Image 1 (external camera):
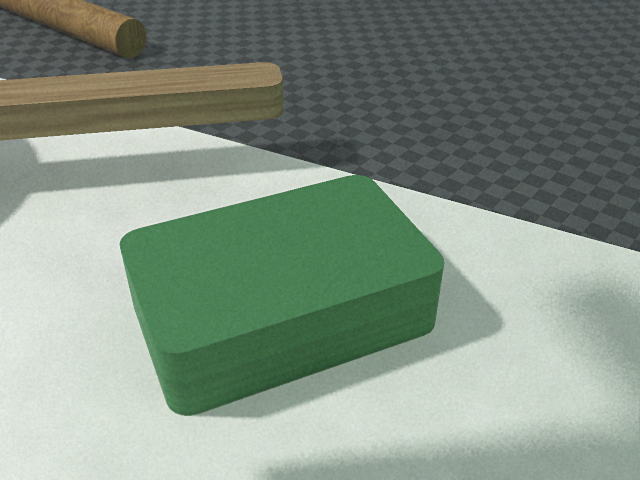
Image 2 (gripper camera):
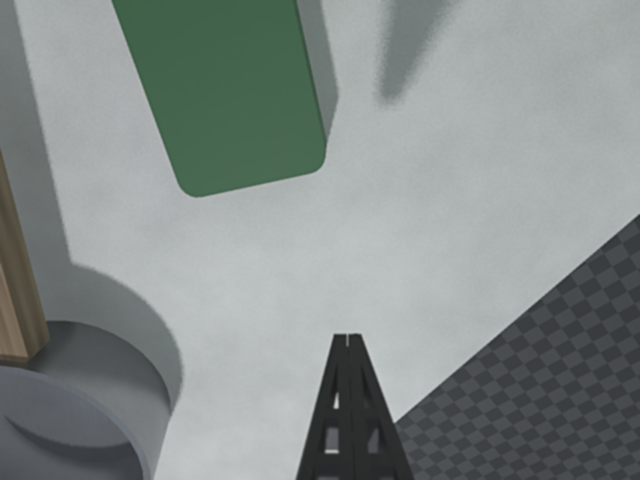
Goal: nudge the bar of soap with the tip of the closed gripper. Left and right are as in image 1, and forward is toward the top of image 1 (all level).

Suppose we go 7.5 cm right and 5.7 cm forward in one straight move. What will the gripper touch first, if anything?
Nothing
